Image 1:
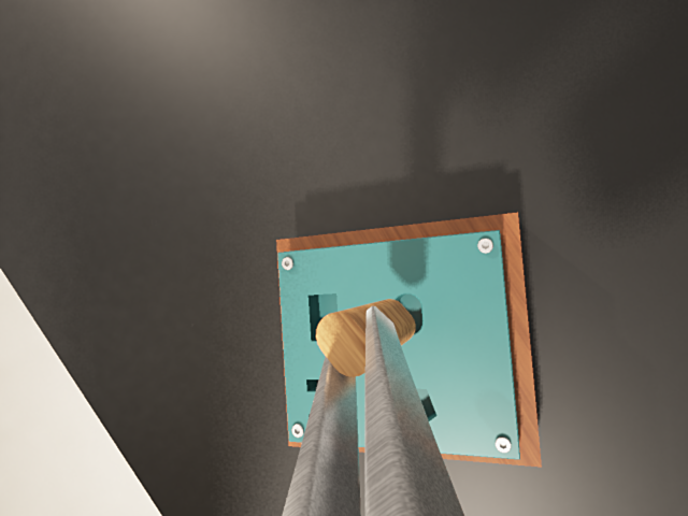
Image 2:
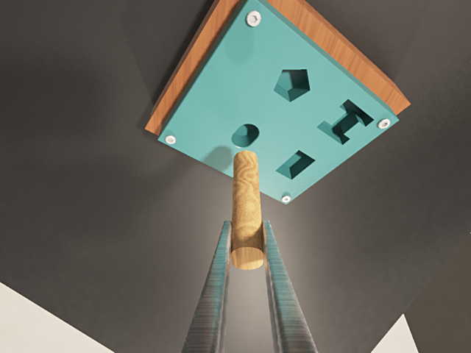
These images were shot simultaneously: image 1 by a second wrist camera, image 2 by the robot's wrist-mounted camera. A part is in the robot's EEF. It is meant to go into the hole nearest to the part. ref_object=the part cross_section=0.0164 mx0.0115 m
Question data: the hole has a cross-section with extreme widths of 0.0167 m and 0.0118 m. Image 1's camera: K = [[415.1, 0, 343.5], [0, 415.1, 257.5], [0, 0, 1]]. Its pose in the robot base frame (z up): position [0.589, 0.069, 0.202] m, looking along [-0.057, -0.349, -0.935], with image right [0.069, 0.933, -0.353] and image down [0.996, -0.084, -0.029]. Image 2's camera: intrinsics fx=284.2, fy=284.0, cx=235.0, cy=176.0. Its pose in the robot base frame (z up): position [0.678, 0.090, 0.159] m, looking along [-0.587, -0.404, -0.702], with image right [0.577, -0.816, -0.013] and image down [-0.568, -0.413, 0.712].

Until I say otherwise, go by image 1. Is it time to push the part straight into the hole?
No. Turn the part 37 deg clockwise, as seen from its tail end. Then slide it straight in.
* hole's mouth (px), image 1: [407, 314]
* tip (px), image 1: [394, 320]
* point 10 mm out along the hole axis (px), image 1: [401, 317]
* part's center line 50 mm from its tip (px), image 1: [345, 343]
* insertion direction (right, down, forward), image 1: [0.35, 0.03, 0.94]
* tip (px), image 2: [245, 163]
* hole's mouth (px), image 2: [245, 136]
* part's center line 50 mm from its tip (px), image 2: [247, 257]
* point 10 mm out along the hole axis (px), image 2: [245, 148]
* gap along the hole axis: 21 mm
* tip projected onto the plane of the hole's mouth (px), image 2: [245, 136]
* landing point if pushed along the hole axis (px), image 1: [407, 314]
